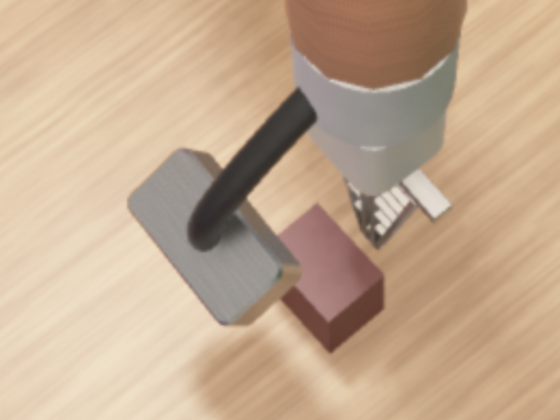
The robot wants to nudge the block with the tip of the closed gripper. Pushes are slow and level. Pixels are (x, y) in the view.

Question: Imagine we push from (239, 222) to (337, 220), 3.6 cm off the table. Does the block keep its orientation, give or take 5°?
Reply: No.
